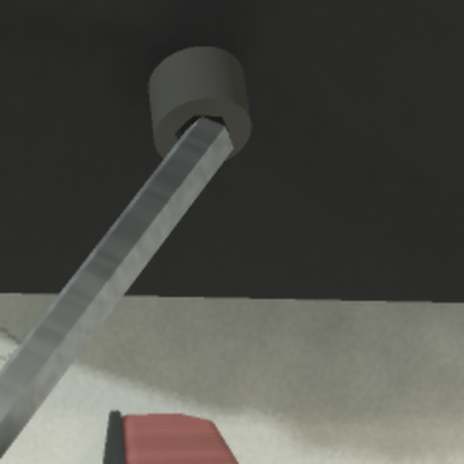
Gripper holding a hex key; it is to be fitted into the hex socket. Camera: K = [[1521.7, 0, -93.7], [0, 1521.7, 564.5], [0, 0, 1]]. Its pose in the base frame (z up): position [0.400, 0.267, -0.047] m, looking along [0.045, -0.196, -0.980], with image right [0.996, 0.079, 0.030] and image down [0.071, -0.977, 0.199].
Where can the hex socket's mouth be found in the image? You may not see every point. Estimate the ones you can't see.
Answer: [202, 134]
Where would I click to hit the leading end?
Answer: [211, 136]
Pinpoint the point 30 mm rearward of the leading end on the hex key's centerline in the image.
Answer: [26, 379]
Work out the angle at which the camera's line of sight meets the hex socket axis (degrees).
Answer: 46°
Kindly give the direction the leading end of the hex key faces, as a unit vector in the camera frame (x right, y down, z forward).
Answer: [0.55, -0.72, 0.42]
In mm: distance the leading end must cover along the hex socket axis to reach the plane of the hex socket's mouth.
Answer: 4.1 mm
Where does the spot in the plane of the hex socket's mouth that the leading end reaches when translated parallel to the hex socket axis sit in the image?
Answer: [206, 100]
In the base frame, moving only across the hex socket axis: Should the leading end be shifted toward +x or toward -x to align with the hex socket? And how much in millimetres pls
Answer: +x, 0.6 mm
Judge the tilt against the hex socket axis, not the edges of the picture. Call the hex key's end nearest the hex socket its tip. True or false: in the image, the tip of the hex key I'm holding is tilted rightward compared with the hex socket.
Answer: True
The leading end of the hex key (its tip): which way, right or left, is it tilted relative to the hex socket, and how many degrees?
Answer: Right, 32°
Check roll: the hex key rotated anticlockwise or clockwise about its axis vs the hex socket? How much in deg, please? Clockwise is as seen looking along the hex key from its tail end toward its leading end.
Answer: Anticlockwise, 4°
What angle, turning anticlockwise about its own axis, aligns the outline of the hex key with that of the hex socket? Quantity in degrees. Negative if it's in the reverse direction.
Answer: -4
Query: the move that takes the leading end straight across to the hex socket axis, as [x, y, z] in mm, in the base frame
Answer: [0.6, -2.4, -2.9]
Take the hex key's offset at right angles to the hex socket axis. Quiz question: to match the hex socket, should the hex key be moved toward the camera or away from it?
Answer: Away from it
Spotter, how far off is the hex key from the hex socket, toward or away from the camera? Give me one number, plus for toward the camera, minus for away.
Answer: +3.8 mm
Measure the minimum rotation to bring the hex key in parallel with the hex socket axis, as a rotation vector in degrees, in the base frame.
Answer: [-1, 21, 25]
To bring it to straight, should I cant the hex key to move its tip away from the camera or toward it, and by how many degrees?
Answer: Tip toward the camera, 11°
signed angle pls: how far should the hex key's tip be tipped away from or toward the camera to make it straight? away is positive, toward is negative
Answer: -11°
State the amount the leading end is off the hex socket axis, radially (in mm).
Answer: 3.8 mm
